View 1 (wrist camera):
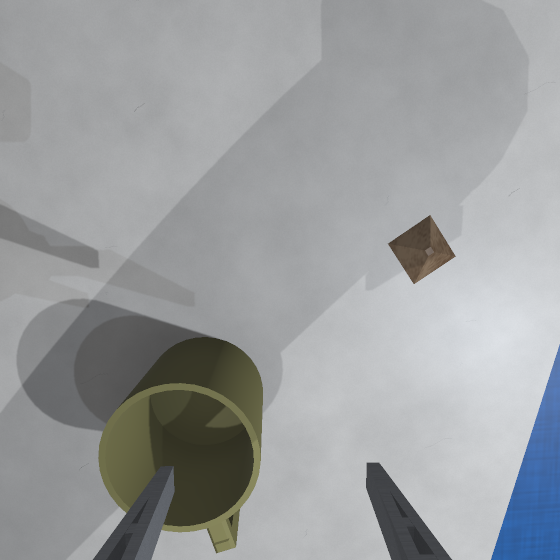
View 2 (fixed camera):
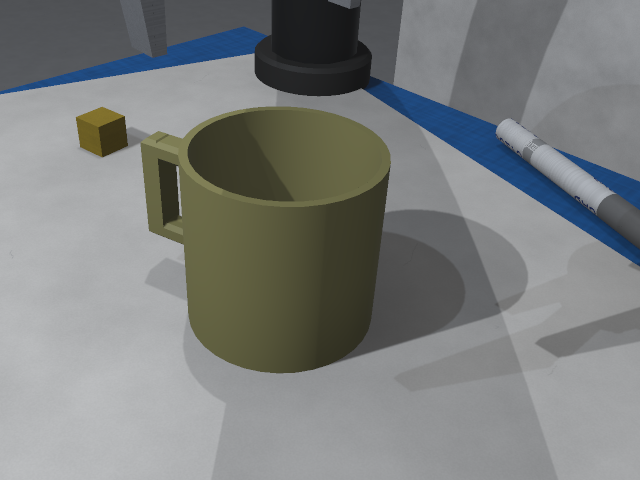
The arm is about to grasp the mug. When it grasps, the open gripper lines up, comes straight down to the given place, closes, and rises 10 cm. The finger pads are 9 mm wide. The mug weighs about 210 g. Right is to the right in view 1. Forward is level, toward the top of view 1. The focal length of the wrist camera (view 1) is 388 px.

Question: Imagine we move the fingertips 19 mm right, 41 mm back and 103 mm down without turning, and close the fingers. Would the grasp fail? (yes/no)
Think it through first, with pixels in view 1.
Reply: Open fingertips: [248, 430] and [352, 428]
Their height above the table: 46 mm
Way in: clear.
The fingers overlap it by 34 mm from their tips.
Width at the pads: 3 mm
Once gripped, the pads press on it head-on.
Weight: about 210 g
Center of mass: [199, 423], 38 mm horizontally from the middle of where it's gripped
The pads can hold that.
Answer: no
